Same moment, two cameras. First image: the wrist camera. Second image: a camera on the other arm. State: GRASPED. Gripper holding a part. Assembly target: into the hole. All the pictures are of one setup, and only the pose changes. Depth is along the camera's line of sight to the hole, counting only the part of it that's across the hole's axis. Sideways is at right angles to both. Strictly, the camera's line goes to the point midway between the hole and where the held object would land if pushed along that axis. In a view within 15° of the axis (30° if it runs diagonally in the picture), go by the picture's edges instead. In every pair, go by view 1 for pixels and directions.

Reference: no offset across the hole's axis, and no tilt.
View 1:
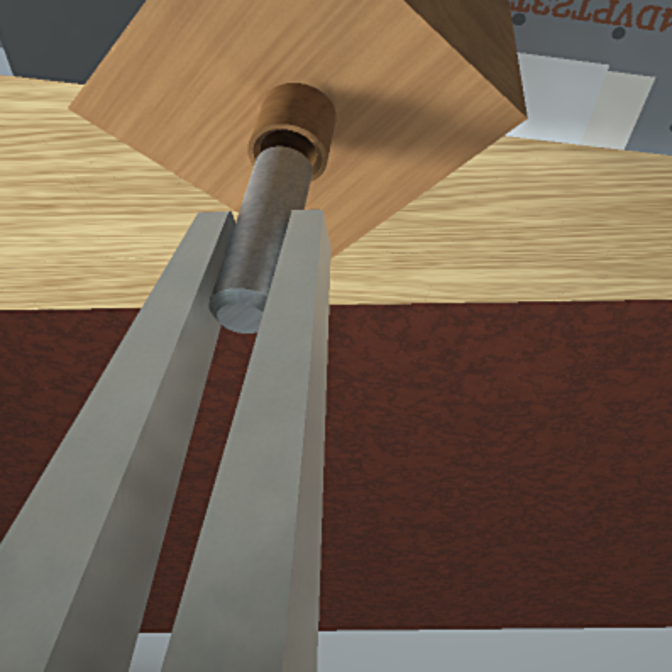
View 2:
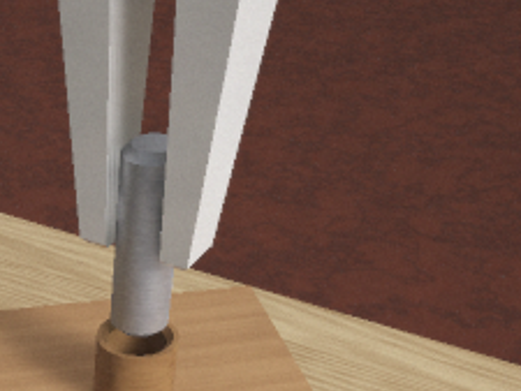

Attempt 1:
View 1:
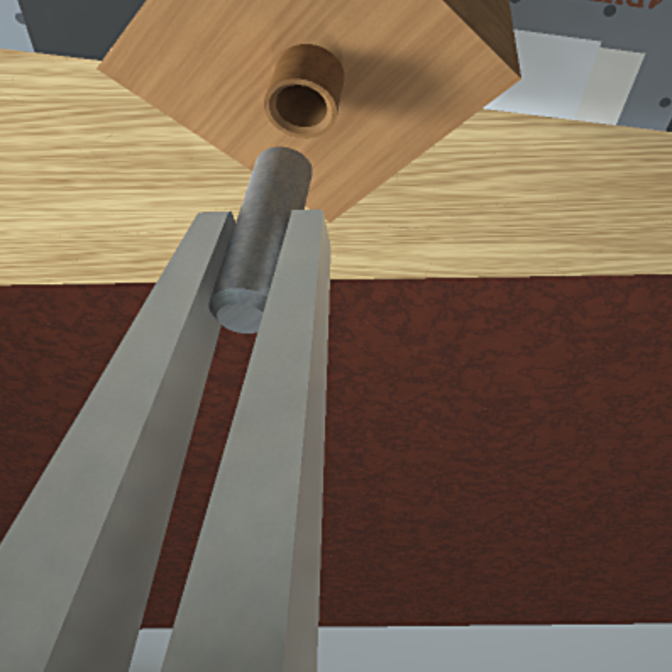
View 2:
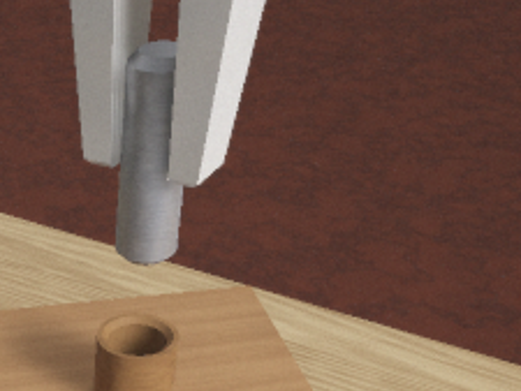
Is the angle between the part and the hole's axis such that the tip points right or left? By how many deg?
0.0°
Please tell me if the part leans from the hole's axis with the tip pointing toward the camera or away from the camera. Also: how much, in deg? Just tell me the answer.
0.0°
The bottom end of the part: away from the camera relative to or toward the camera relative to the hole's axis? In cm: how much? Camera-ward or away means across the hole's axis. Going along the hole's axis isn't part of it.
Away, 0.01 cm
